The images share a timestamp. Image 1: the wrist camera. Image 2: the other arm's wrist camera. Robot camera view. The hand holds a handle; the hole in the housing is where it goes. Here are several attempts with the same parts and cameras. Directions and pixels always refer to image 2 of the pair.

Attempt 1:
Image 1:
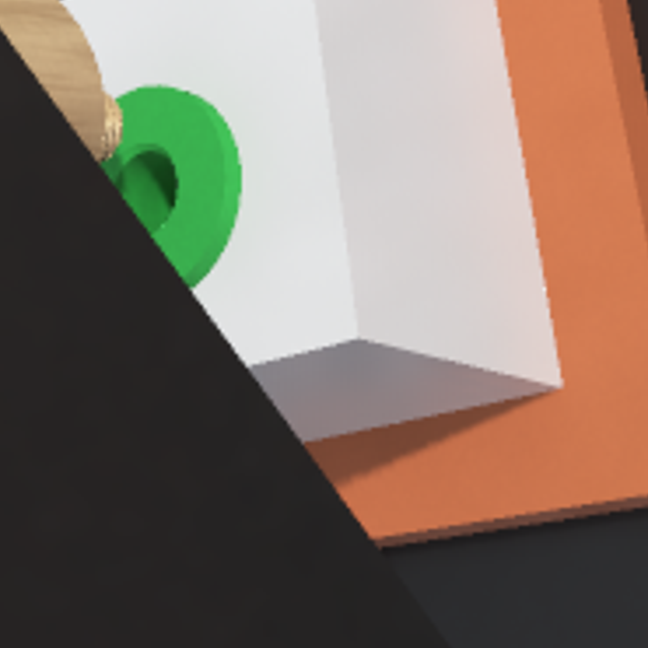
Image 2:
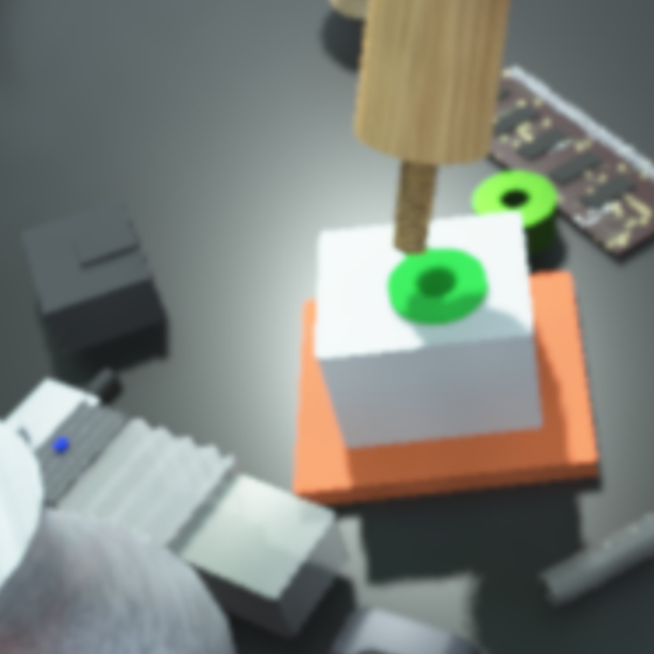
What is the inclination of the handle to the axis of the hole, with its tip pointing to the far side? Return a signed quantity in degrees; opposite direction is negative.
-15
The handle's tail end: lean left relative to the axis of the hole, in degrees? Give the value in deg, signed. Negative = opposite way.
-17
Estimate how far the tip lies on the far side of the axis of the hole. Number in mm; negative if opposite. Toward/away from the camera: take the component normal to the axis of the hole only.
2
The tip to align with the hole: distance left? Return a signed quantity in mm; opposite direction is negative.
-4
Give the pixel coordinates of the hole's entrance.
[436, 281]
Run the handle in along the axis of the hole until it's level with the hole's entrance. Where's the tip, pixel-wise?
[415, 277]
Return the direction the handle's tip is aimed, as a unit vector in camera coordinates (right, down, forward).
[-0.18, 0.81, 0.56]

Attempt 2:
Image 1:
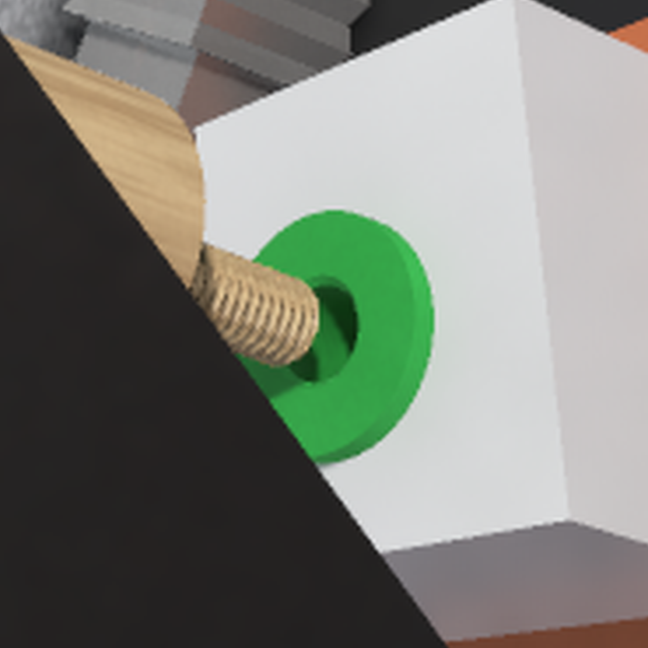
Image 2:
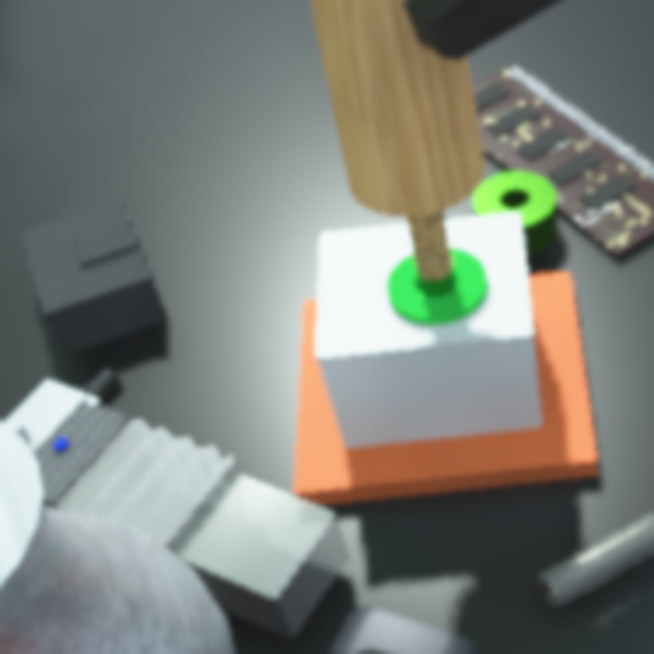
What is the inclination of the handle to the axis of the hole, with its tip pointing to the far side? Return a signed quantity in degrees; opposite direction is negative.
-3
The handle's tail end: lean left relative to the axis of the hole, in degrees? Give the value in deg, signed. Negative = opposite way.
0
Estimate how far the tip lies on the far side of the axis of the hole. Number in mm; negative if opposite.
0
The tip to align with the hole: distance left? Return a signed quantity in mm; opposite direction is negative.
0
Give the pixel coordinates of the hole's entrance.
[436, 281]
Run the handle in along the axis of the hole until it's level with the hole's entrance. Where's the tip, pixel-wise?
[437, 280]
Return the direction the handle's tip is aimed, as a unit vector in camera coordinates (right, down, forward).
[0.08, 0.65, 0.76]

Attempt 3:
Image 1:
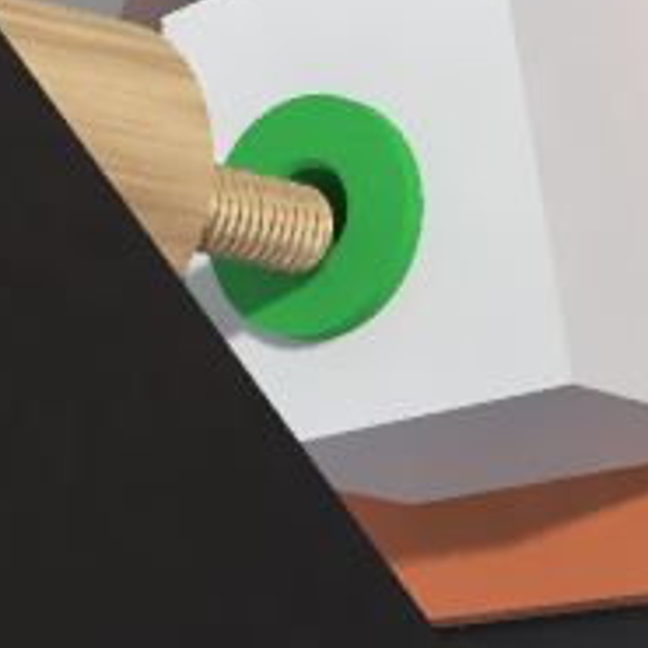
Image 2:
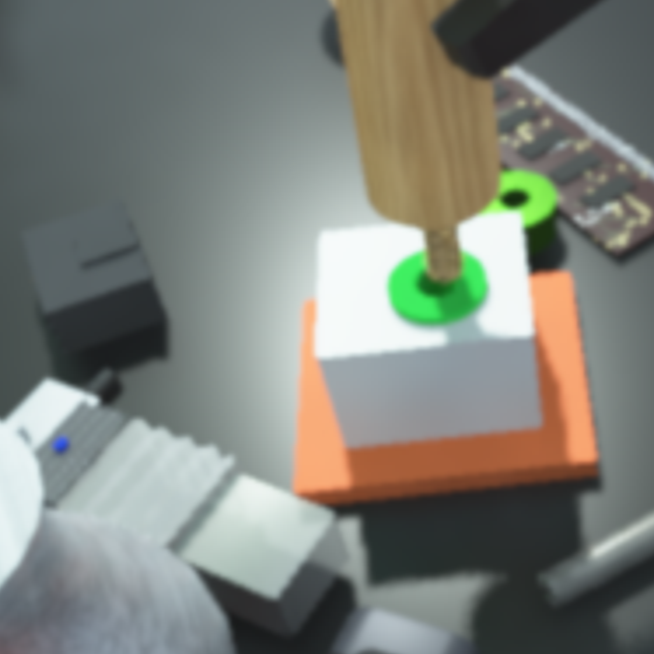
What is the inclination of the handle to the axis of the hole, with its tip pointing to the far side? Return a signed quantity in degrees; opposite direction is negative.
3
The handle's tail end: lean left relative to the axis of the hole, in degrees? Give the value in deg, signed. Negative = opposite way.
-2
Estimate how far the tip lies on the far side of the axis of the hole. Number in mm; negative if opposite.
1
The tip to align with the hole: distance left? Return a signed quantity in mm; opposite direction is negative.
2
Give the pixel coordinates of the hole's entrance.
[436, 281]
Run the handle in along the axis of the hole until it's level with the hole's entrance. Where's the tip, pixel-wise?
[446, 276]
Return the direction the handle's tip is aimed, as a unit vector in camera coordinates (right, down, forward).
[0.03, 0.58, 0.82]

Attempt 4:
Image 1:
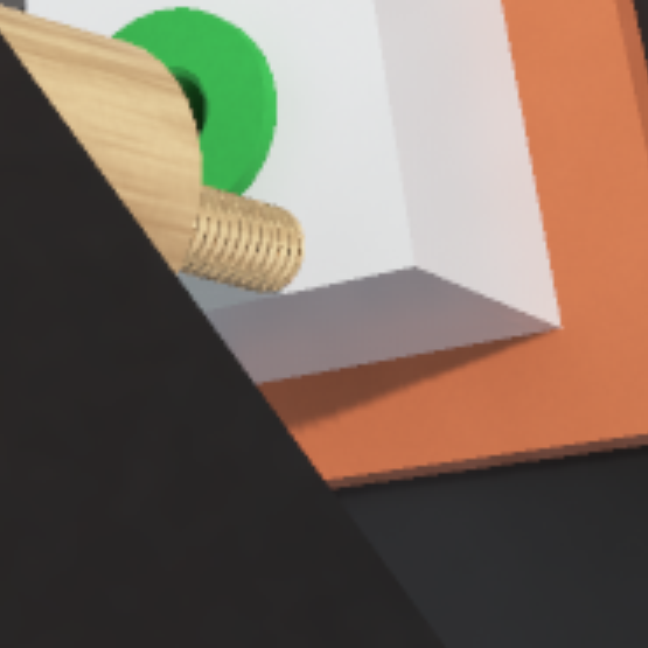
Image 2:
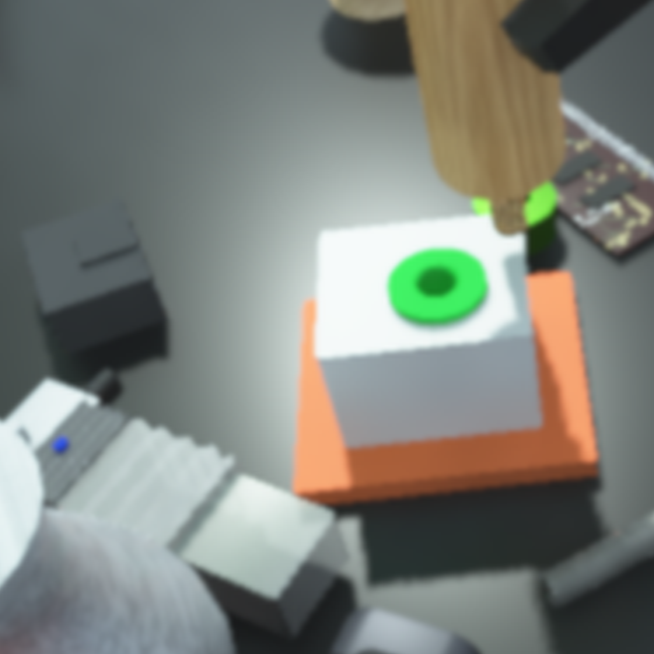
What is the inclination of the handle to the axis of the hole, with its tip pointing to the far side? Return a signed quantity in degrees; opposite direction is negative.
10
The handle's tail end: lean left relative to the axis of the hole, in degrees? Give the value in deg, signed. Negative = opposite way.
2
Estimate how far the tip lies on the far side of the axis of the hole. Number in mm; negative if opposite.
11
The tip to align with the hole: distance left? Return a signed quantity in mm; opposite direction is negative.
17
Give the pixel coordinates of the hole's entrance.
[436, 281]
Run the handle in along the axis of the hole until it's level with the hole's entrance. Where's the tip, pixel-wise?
[511, 236]
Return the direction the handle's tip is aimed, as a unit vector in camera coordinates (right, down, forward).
[0.07, 0.46, 0.89]
